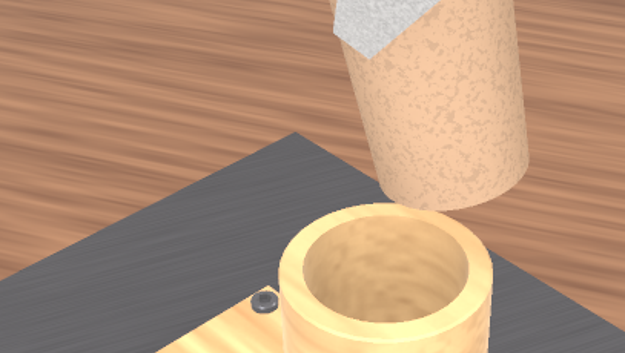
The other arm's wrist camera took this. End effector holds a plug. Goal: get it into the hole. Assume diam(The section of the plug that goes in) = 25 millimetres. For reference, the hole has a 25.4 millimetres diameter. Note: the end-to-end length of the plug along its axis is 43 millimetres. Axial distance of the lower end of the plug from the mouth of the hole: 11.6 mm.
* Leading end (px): [453, 166]
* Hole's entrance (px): [386, 266]
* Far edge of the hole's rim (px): [388, 215]
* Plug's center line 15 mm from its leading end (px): [437, 81]
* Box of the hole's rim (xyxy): [302, 215, 468, 322]
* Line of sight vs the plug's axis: 58°
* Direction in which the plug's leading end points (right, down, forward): [0.17, 0.83, 0.53]
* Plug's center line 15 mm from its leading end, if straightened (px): [457, 83]
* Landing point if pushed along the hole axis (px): [451, 226]
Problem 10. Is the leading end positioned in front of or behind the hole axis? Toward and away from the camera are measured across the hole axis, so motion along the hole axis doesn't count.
Behind
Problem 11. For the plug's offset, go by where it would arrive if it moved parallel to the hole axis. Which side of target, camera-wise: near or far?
Far.
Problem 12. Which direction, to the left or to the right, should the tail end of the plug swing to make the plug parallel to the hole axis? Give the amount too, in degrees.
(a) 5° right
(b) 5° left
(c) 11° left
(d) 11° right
d
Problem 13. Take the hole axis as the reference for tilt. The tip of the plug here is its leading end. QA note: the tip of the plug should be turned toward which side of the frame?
Left
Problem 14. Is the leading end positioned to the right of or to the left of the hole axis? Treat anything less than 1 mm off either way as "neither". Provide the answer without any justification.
Right
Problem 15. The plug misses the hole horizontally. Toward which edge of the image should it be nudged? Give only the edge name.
left
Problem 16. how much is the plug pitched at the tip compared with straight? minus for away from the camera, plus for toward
+3°
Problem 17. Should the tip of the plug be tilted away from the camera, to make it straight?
Yes
